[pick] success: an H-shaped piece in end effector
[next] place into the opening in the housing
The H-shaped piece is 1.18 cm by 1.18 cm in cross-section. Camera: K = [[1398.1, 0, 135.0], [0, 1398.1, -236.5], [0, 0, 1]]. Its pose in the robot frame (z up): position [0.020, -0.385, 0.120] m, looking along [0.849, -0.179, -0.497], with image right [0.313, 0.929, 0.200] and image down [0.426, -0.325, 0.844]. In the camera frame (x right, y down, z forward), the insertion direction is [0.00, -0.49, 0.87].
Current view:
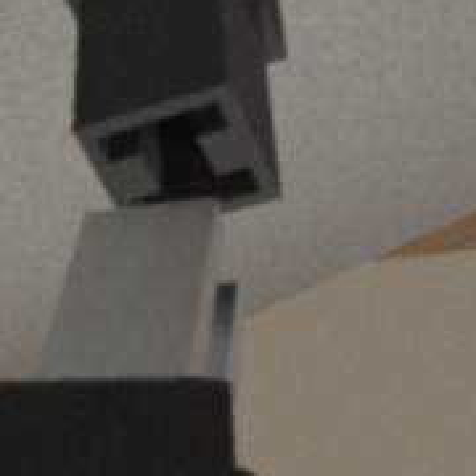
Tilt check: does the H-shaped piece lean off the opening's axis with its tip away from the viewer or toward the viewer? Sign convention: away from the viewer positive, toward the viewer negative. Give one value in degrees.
11

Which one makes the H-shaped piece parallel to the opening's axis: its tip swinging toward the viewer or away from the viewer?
toward

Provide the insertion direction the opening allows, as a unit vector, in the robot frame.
[0.53, 0.00, -0.85]

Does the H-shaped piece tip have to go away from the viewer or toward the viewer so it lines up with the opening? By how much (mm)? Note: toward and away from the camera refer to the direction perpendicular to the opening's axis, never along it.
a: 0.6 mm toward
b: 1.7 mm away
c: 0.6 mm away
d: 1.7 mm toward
d

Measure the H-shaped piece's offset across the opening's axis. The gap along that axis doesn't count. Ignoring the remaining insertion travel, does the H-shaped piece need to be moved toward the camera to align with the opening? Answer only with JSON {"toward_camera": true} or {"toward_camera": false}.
{"toward_camera": true}

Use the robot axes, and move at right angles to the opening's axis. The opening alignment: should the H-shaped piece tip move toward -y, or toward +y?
+y

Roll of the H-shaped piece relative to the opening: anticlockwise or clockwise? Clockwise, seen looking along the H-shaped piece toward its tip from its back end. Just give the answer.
clockwise

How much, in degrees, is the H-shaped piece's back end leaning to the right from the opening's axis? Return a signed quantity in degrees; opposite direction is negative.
-9

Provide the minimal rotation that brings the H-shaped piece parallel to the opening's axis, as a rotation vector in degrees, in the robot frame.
[-4, 13, -2]

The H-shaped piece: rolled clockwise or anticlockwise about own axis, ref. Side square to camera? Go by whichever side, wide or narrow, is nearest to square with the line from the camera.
anticlockwise
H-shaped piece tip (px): [166, 261]
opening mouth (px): [178, 164]
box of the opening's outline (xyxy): [100, 104, 255, 221]
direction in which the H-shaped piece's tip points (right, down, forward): [0.15, -0.31, 0.94]

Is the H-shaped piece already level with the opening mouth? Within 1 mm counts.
no
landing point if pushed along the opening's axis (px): [163, 178]
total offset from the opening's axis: 2.2 mm
